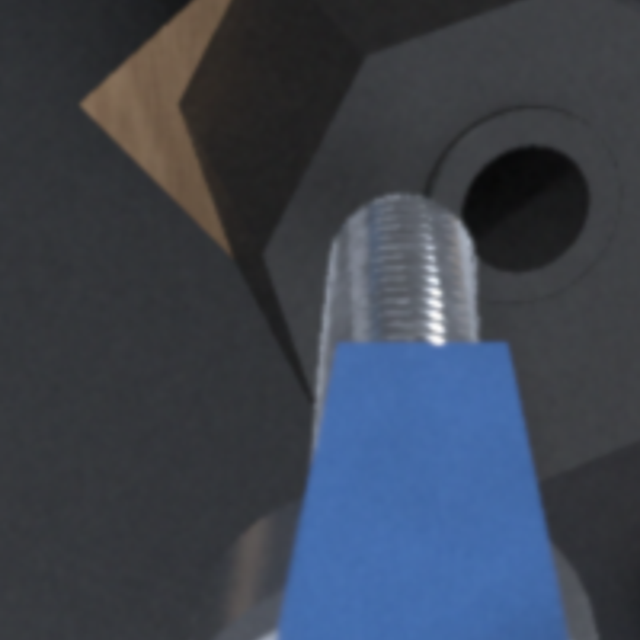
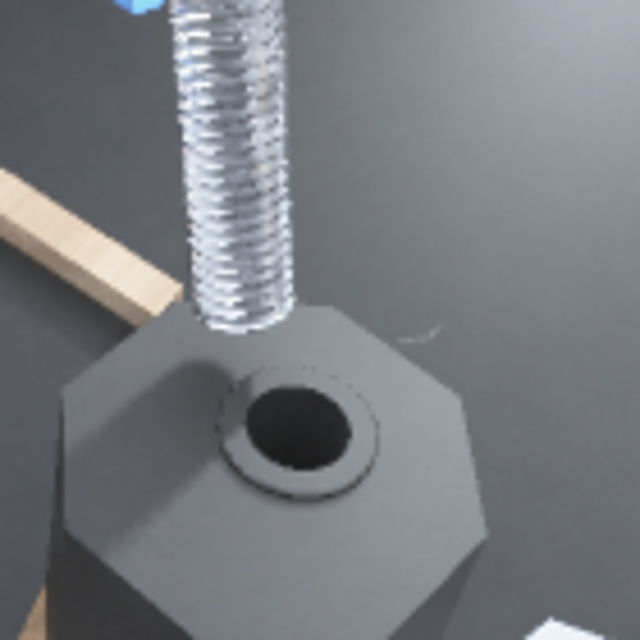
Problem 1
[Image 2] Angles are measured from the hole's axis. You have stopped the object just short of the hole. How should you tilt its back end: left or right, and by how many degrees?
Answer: Right, 12°
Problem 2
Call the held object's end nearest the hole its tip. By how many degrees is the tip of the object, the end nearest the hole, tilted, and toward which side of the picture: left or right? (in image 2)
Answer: 12° to the right
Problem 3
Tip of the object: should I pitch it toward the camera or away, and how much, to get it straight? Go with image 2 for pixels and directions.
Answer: Away, 12°
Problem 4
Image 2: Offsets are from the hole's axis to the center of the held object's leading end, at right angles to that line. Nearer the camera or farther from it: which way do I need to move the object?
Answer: Nearer the camera.
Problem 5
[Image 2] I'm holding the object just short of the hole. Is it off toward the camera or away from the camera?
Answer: It's off away from the camera.
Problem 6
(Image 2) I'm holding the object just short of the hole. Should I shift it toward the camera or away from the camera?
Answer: I should shift it toward the camera.
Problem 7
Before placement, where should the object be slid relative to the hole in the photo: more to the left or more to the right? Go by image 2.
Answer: It should be slid more to the right.
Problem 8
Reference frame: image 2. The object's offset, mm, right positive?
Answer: -12 mm
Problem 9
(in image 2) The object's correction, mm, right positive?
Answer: 12 mm
